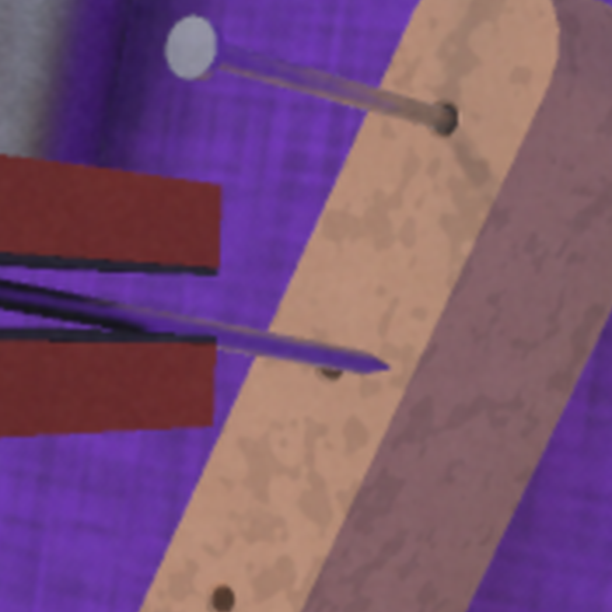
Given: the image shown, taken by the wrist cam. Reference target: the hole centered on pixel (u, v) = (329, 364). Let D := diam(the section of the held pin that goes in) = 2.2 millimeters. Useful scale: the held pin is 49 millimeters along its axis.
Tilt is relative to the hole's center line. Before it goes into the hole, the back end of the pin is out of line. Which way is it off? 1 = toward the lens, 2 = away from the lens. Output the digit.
2

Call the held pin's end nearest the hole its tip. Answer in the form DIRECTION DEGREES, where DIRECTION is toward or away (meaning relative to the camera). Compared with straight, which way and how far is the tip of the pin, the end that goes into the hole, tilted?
toward 6.7

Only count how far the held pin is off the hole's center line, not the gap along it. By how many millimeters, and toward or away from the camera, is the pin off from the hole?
11.0 mm toward the camera.

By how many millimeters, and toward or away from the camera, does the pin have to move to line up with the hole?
11.0 mm away from the camera.

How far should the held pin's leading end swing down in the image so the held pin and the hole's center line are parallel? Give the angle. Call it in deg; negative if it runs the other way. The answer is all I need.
-4.7

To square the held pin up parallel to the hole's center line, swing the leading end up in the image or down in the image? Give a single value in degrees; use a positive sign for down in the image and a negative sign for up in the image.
-4.7
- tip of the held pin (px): (389, 367)
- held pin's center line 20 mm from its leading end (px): (212, 334)
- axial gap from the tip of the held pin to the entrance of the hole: 5.4 mm
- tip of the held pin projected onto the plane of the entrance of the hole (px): (426, 370)
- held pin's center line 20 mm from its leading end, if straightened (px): (232, 356)
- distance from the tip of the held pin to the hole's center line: 11.0 mm
